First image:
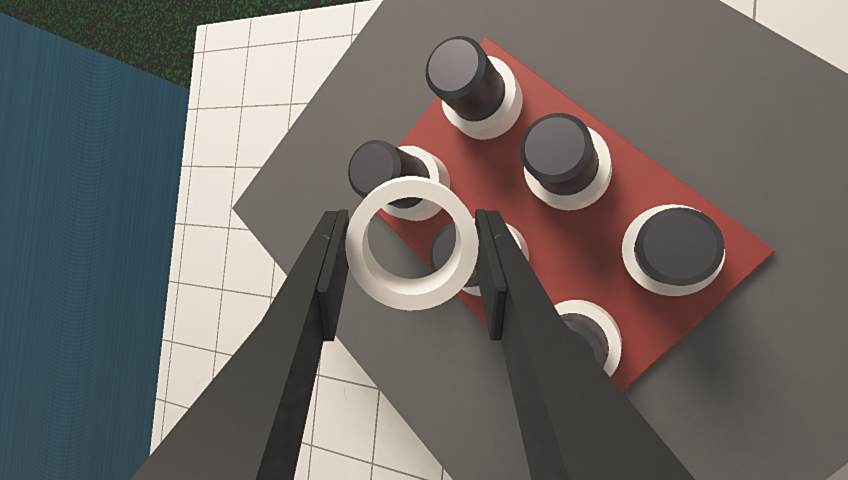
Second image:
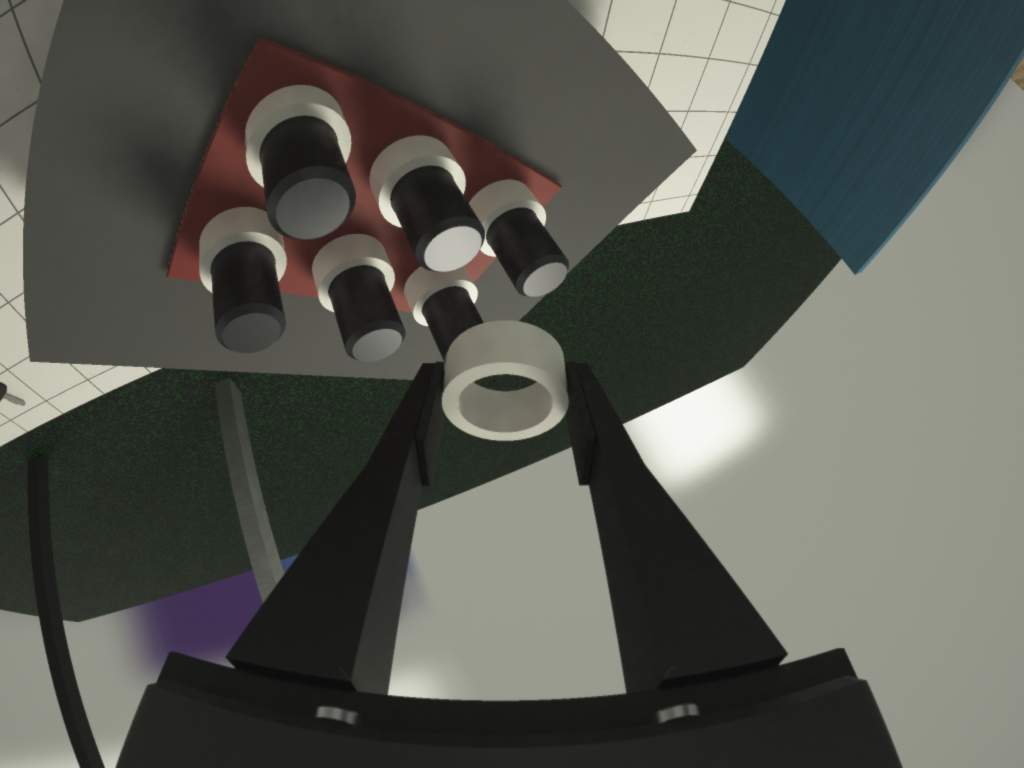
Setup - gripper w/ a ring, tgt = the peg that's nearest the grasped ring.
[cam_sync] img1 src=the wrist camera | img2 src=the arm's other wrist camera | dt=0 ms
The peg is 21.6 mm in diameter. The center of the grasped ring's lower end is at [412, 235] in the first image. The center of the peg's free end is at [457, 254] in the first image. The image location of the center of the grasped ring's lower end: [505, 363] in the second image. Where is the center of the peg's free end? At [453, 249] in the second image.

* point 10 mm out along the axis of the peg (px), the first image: [447, 253]
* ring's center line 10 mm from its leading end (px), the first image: [412, 243]
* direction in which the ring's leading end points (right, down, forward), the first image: [-0.01, -0.17, 0.98]
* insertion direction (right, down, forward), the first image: [0.40, 0.07, 0.91]
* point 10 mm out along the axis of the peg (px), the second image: [466, 273]
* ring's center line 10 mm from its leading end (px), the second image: [505, 394]
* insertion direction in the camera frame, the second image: [-0.42, -0.82, 0.39]
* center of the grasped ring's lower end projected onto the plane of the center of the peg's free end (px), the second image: [450, 258]
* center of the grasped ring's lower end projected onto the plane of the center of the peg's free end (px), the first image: [461, 243]
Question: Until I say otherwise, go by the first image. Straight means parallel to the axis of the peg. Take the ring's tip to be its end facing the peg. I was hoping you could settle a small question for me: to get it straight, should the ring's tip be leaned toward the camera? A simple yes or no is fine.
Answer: Yes
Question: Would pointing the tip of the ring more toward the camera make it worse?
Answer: No
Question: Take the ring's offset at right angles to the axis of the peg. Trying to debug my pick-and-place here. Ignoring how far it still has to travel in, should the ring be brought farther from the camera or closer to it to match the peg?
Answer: Farther
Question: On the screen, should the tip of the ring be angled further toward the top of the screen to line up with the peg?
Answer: No
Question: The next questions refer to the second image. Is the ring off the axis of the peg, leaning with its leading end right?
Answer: yes
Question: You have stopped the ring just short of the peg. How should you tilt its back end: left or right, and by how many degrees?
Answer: Right, 20°
